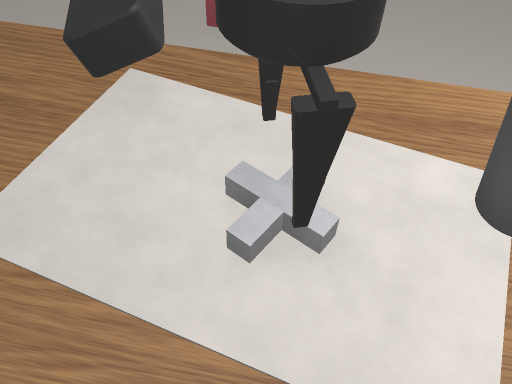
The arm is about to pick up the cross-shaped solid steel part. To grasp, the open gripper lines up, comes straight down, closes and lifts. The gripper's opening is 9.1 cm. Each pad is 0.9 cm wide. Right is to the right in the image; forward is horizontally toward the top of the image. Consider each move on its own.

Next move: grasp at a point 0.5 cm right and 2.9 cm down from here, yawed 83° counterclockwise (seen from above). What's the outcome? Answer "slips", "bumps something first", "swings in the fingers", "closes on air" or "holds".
closes on air

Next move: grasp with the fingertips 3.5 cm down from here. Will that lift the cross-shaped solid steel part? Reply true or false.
true

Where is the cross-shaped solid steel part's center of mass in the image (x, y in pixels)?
[279, 205]

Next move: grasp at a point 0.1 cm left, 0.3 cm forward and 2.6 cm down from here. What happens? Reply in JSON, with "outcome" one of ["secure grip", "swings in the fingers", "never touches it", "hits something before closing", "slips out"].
{"outcome": "never touches it"}

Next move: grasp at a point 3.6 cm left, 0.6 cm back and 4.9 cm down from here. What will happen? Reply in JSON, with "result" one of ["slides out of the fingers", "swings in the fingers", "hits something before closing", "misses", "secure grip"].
{"result": "slides out of the fingers"}

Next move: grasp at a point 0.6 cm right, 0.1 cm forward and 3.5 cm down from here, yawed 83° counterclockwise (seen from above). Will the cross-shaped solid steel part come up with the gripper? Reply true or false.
true

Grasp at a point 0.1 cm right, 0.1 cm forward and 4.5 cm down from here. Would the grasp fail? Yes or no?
No

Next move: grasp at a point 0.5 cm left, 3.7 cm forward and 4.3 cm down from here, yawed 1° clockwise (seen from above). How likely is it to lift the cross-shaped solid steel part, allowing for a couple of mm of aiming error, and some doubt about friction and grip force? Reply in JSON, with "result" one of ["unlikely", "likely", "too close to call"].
{"result": "unlikely"}

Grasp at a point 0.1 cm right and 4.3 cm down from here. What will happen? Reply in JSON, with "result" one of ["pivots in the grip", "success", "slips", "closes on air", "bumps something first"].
{"result": "success"}

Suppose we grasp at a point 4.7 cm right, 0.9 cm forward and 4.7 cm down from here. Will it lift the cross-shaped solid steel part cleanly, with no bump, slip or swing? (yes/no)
no

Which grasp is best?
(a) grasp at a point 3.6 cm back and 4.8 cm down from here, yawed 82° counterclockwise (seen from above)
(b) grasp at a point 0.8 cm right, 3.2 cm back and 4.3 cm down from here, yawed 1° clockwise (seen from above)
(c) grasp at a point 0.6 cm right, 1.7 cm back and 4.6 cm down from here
(c)
